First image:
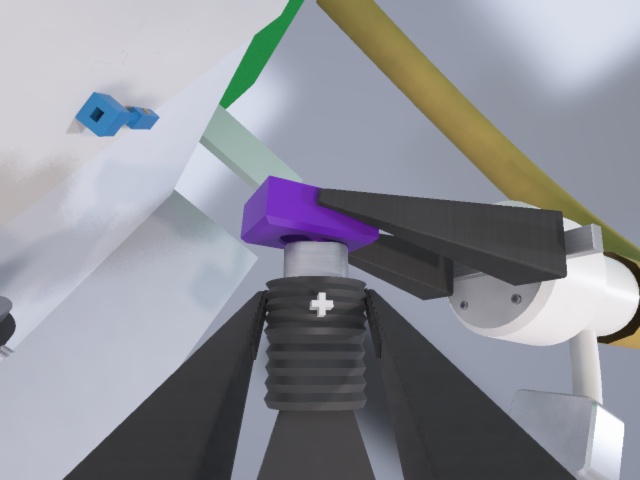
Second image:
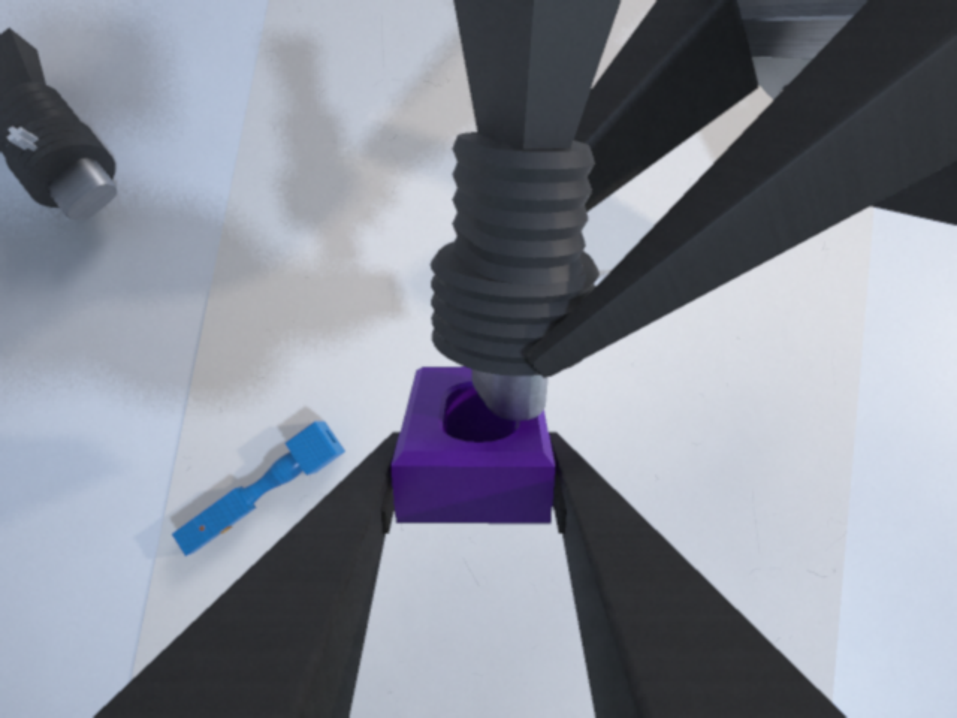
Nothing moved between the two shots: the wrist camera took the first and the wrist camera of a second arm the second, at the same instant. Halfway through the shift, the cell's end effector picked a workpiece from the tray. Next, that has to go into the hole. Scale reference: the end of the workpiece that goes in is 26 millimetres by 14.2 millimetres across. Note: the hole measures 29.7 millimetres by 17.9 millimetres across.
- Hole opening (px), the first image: (313, 243)
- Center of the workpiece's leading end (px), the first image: (316, 246)
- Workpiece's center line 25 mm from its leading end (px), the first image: (316, 308)
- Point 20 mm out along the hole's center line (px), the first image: (310, 290)
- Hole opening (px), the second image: (479, 408)
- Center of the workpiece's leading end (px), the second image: (507, 394)
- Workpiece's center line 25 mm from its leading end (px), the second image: (512, 301)
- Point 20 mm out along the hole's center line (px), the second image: (479, 334)
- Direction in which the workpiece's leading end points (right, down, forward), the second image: [-0.02, 0.89, 0.45]
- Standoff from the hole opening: 3.1 mm
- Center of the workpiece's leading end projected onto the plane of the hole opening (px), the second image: (507, 405)
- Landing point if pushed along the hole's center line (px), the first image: (316, 239)
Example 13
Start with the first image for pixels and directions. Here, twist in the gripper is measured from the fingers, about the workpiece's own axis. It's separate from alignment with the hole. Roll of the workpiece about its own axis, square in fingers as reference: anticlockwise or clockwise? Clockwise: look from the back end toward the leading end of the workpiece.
Clockwise
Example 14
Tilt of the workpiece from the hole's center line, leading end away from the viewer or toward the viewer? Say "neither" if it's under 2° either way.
neither
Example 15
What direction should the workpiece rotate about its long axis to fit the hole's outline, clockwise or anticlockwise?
Clockwise
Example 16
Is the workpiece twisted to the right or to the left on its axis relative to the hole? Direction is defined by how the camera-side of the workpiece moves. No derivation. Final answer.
Left
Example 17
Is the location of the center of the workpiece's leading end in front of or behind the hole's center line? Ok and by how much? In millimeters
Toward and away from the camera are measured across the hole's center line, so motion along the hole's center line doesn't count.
7.2 mm in front
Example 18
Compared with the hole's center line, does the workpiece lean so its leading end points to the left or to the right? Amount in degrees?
2.9° left
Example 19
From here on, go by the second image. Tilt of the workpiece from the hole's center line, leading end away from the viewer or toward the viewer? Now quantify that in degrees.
2.6° away
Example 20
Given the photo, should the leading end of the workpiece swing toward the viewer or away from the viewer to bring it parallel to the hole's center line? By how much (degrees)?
2.6° toward
